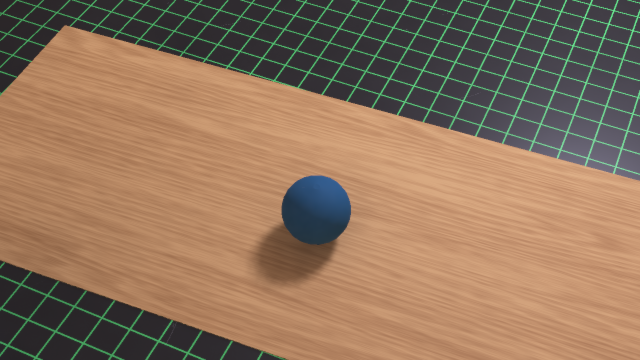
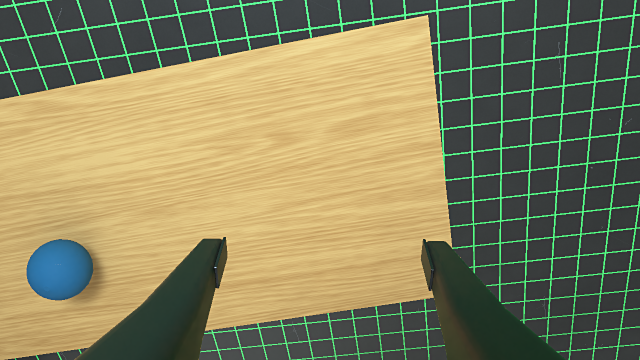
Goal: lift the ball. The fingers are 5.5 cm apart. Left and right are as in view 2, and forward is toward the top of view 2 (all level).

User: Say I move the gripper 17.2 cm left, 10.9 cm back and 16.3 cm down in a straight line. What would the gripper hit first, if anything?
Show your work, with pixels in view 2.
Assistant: Path of the gripper's tip: (324, 247) to (58, 240)
Height above the table: 21.1 cm to 4.8 cm
Nothing is in the way.
Answer: Nothing
